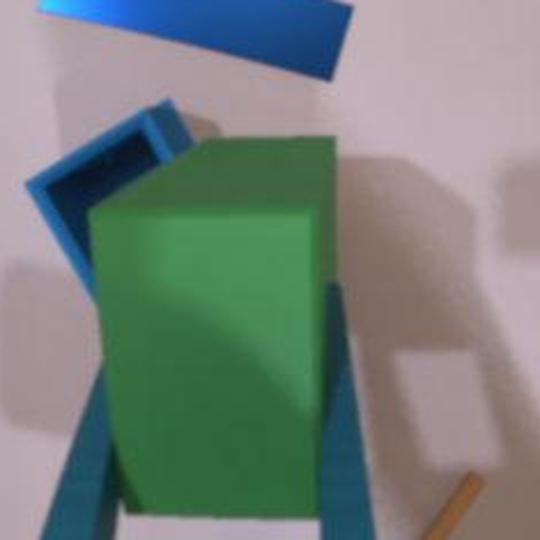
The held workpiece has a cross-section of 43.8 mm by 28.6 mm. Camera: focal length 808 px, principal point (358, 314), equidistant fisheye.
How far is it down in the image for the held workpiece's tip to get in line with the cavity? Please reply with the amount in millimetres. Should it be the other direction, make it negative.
3.2

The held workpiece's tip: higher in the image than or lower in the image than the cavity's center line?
higher

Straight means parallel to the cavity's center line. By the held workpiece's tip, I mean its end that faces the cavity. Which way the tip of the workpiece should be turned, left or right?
It should be turned to the left.

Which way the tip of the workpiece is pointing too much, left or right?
It points too much to the right.

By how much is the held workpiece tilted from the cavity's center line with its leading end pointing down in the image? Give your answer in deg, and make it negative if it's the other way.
-3

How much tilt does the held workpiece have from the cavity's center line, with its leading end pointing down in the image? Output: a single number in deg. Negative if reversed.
-3

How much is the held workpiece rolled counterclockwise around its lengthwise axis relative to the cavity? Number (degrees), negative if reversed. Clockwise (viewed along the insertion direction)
-28

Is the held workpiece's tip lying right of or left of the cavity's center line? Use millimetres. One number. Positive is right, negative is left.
36.0

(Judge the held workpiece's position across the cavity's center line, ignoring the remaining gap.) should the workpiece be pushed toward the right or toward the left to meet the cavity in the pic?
toward the left

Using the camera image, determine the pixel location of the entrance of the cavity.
(134, 234)

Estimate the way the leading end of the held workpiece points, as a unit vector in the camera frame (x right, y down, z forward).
[0.00, -0.32, 0.95]

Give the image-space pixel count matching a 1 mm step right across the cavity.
3.8

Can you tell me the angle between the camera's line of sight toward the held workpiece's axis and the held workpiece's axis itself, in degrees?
14°

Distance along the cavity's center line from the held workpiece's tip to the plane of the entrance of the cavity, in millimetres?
Can't tell exactly from nearly end-on: about 11 to 33 mm. A side view would settle it.

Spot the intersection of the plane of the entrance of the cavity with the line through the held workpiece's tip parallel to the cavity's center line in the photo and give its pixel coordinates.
(273, 218)

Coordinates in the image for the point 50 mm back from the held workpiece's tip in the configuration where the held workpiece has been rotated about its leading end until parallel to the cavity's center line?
(276, 279)

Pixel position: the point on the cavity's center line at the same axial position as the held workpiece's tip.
(118, 250)
